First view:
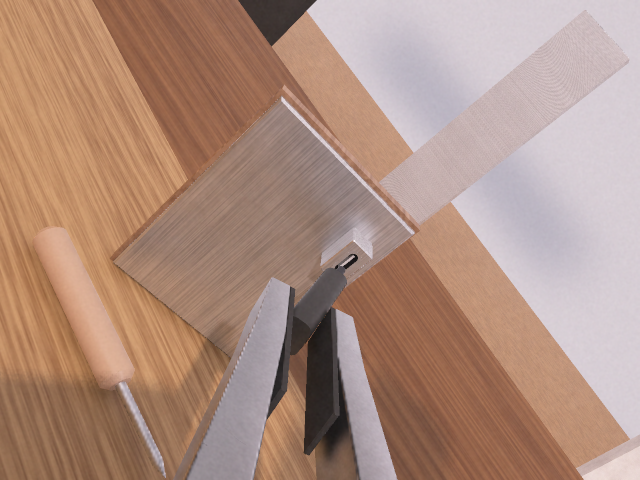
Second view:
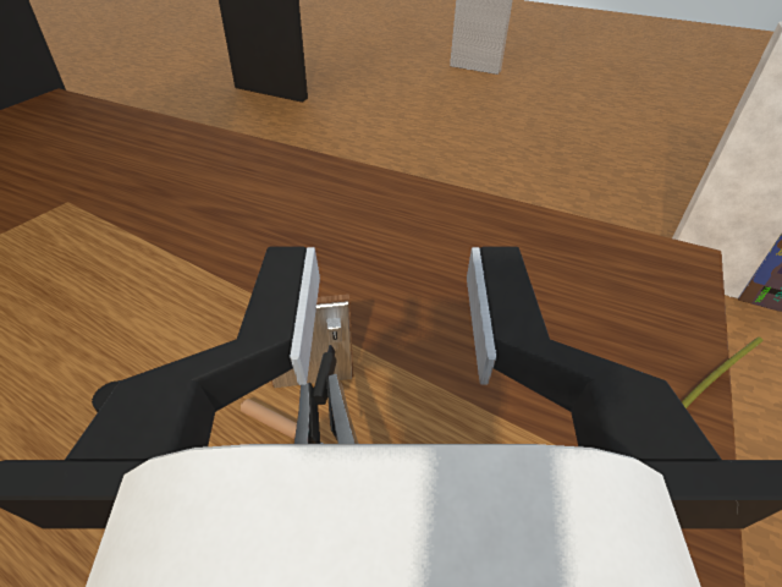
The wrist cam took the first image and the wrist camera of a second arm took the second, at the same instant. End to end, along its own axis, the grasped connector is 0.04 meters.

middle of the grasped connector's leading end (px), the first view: (336, 276)
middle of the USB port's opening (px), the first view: (346, 263)
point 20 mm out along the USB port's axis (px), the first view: (344, 297)
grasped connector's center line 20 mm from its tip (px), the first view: (317, 302)
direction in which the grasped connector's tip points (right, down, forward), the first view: [0.29, -0.30, 0.91]
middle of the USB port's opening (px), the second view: (335, 335)
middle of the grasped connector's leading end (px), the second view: (332, 348)
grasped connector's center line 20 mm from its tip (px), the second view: (326, 373)
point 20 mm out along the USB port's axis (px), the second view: (337, 357)
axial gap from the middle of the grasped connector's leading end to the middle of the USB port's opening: 10.7 mm
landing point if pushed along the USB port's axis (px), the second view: (331, 336)
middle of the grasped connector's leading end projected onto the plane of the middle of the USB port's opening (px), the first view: (337, 259)
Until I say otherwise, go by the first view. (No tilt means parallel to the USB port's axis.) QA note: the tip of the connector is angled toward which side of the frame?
Right
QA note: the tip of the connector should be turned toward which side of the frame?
Left
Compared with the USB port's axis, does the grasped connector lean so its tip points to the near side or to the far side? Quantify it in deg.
8.9 deg to the far side
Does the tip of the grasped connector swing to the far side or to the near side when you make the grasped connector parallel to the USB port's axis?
near side
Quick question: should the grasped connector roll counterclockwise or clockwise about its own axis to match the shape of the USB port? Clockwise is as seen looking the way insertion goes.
clockwise
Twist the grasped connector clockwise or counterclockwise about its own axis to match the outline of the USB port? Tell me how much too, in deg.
16.2 deg clockwise
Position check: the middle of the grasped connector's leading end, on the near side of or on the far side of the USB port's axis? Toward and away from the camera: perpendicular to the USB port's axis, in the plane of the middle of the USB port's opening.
near side
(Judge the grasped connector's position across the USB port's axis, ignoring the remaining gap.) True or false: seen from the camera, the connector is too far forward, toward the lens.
True
